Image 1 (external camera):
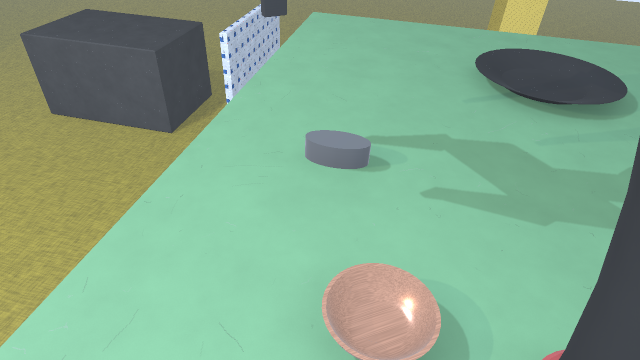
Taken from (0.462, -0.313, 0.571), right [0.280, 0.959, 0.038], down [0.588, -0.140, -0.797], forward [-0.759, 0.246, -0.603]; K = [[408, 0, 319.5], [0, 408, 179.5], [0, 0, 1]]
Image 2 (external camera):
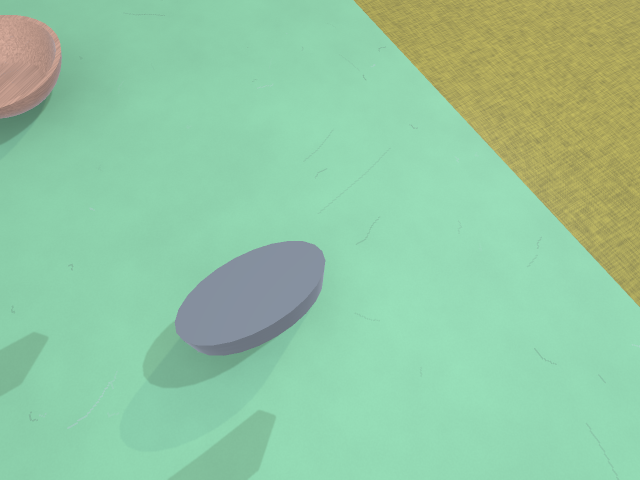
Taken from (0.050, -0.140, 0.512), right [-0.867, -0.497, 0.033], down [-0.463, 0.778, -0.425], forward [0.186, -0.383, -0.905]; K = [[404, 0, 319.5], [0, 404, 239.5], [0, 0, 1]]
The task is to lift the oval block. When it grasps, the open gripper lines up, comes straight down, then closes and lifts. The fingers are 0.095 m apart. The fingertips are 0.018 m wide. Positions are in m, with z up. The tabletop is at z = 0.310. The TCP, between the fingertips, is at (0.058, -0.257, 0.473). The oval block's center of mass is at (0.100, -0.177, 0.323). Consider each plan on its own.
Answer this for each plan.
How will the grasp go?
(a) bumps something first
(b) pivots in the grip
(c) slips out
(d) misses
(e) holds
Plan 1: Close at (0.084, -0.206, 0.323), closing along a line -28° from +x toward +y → e
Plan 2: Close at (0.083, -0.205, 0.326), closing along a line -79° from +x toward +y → c
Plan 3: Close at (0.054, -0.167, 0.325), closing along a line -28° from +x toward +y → a
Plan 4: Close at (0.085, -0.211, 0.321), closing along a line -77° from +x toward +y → c
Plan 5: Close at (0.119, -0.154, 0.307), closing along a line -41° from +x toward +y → a
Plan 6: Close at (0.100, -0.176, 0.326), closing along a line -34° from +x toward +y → e
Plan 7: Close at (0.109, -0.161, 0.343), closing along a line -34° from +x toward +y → d
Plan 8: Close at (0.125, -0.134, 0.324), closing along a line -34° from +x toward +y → d
